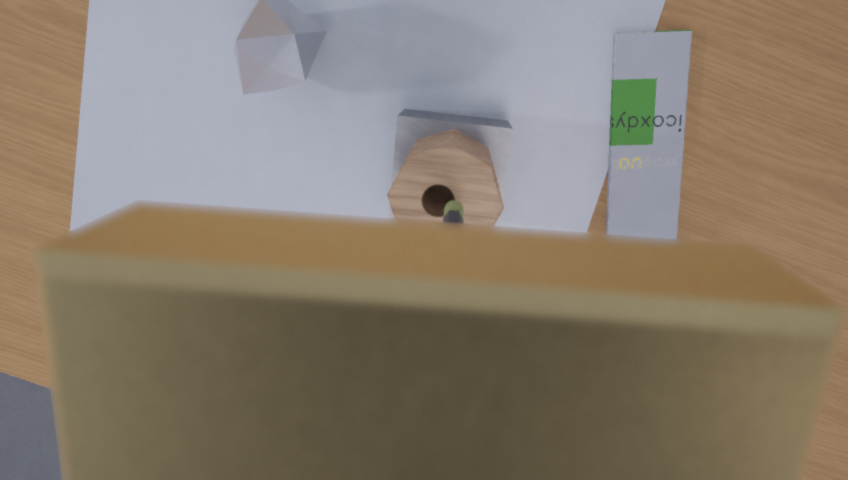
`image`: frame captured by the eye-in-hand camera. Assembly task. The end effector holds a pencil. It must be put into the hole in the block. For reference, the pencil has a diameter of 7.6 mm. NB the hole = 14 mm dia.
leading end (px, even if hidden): [454, 209]
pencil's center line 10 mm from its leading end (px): [453, 215]
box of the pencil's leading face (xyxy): [447, 202, 461, 215]
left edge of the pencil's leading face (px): [447, 209]
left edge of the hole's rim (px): [421, 200]
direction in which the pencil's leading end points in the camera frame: [0.04, -0.28, 0.96]
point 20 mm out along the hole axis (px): [435, 212]
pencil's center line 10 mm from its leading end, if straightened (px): [453, 215]
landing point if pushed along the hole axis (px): [454, 202]
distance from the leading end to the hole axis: 6.9 mm
